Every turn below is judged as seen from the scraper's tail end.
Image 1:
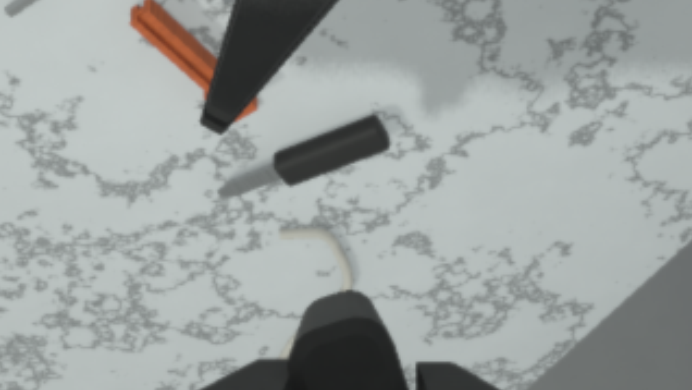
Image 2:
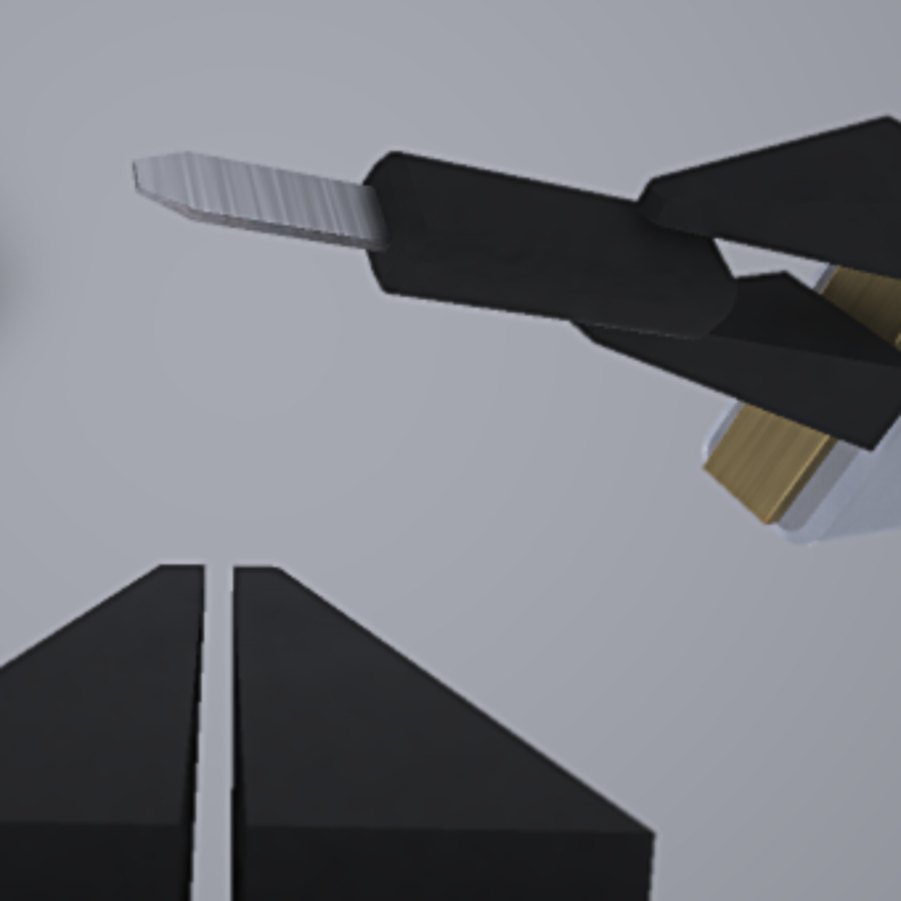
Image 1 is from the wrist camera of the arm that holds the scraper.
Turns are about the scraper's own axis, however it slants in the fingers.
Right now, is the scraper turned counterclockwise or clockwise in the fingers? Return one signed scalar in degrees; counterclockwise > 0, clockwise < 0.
+19
